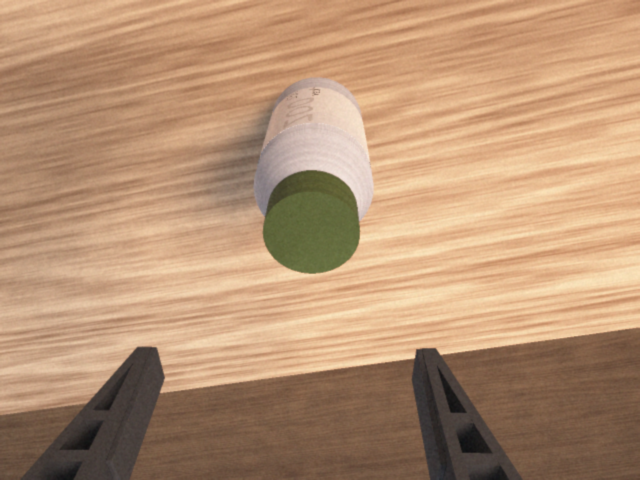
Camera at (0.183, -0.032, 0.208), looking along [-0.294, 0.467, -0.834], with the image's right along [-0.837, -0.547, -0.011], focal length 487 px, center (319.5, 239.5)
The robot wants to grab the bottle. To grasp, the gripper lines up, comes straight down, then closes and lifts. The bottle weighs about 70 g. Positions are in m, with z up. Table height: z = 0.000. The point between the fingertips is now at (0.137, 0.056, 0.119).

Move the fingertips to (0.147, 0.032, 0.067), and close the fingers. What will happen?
It's held firmly, and lifts cleanly.

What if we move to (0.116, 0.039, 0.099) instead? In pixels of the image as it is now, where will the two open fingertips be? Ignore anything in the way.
(268, 305) and (496, 306)
